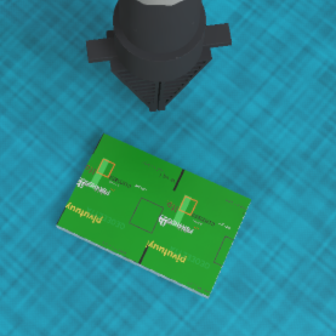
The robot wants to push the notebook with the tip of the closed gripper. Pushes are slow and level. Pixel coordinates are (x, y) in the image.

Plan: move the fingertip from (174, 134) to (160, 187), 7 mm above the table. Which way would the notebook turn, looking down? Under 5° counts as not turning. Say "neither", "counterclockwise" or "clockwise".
neither
